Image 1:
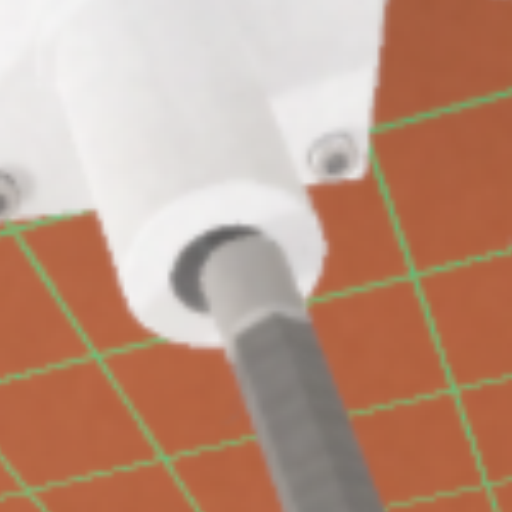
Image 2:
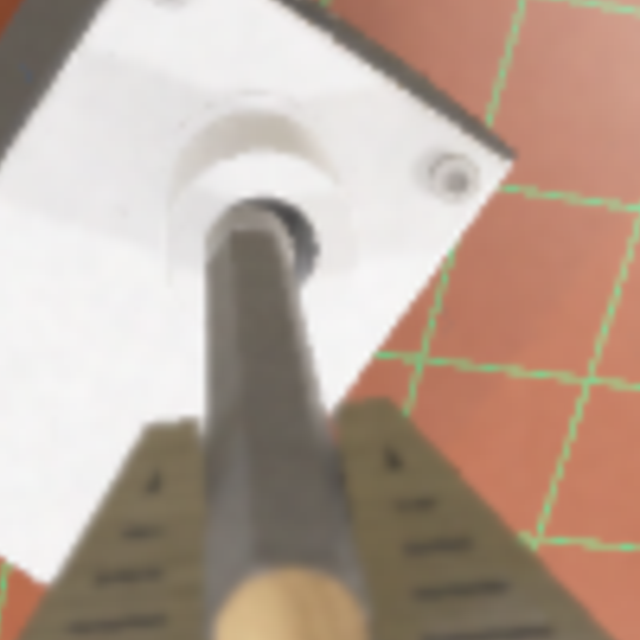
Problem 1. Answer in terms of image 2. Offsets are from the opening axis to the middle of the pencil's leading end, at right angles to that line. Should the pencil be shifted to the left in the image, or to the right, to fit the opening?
It should be shifted to the right.

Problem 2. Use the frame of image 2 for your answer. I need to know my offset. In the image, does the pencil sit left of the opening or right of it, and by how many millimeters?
Left of it, 2 mm

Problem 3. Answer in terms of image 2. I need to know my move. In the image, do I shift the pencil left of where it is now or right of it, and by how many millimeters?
Right of it, 2 mm
